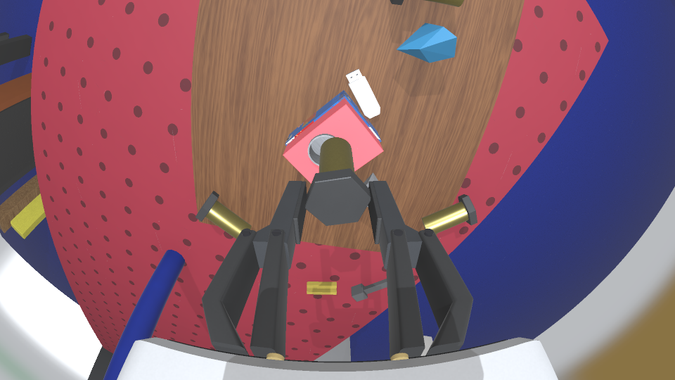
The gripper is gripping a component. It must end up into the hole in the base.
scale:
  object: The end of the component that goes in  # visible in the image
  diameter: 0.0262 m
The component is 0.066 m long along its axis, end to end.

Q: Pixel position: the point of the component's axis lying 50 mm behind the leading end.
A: [337, 188]
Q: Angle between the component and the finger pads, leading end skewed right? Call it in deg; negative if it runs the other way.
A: -1
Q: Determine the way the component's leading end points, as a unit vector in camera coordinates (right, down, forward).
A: [-0.02, -0.61, 0.79]
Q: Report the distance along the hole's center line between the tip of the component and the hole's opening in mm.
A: 7.3 mm
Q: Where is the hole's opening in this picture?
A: [324, 151]
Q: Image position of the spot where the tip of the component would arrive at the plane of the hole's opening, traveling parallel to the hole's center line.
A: [335, 147]
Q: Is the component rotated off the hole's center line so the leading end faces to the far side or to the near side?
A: Near side
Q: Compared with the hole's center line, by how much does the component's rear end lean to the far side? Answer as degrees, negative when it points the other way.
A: +6
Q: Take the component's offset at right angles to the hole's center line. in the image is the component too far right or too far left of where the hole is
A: too far right
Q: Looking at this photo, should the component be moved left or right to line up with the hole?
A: It should be moved left.
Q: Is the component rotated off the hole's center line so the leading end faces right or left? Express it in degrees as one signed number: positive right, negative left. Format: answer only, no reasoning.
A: -1
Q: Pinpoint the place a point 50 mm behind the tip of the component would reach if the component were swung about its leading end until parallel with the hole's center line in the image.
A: [336, 181]
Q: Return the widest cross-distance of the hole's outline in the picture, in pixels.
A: 32 px
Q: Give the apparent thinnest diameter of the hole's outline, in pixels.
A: 29 px
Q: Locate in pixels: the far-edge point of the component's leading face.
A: [335, 164]
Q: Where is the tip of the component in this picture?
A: [336, 151]
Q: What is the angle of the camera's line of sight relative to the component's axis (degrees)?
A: 29°
